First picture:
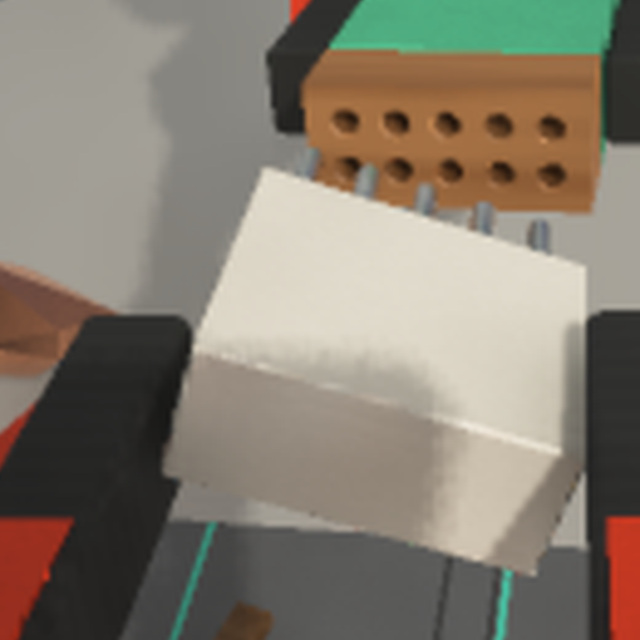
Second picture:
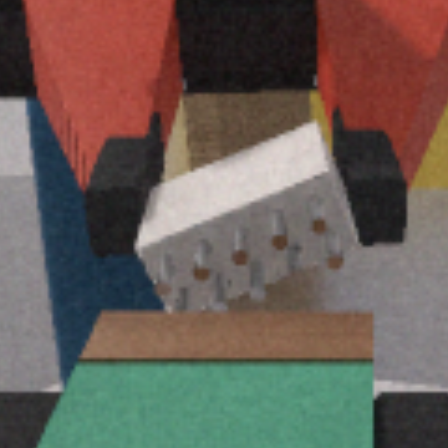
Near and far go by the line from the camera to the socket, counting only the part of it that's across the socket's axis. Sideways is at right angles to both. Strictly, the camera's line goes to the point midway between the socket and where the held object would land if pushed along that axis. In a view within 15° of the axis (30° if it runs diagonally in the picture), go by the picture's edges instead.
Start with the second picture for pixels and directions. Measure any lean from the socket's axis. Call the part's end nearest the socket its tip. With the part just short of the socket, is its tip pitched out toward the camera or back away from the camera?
Out toward the camera

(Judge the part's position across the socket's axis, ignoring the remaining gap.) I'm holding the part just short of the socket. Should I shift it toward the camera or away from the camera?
I should shift it away from the camera.

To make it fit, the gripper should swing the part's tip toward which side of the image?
Left

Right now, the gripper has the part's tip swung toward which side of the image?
Right

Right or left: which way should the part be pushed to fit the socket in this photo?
It should be pushed to the right.
